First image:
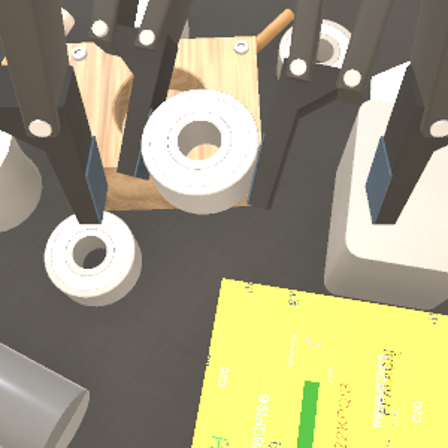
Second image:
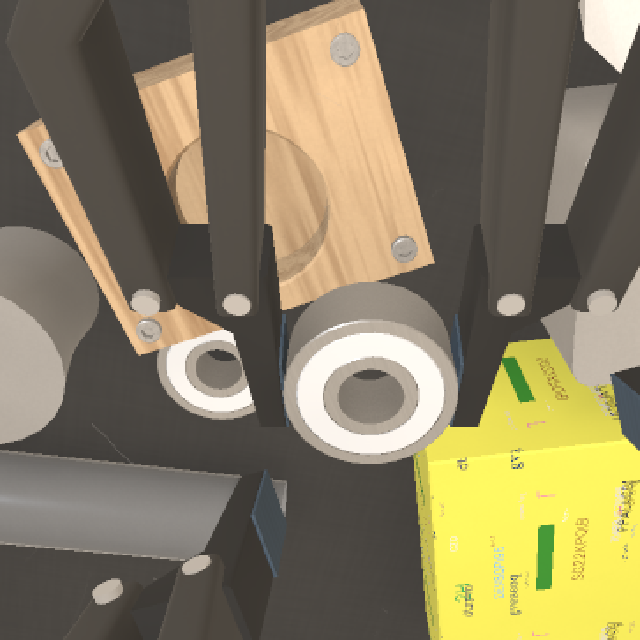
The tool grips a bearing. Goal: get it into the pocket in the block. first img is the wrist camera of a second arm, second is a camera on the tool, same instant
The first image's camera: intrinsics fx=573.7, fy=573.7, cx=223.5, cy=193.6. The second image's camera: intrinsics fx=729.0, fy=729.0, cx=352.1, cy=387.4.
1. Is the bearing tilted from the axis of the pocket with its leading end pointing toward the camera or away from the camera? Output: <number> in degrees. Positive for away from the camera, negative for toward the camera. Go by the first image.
+1
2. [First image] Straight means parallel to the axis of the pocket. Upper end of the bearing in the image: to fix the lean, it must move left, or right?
right
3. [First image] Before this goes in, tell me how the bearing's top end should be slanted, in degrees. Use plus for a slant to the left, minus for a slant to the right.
-3°
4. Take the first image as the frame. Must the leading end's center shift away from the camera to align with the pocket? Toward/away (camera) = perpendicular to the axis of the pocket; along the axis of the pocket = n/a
yes
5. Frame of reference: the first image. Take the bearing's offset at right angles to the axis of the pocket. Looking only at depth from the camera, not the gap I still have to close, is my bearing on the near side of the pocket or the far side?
It's on the near side.
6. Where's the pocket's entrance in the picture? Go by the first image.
[161, 106]
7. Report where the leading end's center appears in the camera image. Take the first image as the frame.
[205, 162]
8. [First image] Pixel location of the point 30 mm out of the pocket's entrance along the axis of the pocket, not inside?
[149, 55]
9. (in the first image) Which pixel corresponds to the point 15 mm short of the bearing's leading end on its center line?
[199, 141]
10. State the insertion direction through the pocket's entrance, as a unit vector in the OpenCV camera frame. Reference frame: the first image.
[0.03, 0.39, 0.92]
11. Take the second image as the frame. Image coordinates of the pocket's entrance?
[247, 213]
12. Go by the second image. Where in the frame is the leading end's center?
[369, 354]
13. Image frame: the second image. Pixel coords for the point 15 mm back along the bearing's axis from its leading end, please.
[370, 395]
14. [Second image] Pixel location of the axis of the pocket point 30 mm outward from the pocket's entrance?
[233, 269]
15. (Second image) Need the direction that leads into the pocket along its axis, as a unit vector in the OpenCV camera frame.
[-0.04, -0.53, 0.85]
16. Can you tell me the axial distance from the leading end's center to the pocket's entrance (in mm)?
17.2 mm
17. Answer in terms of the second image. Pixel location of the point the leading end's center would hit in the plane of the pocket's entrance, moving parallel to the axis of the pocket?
[364, 318]
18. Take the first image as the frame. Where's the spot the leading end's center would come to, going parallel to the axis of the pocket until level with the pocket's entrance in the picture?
[208, 184]
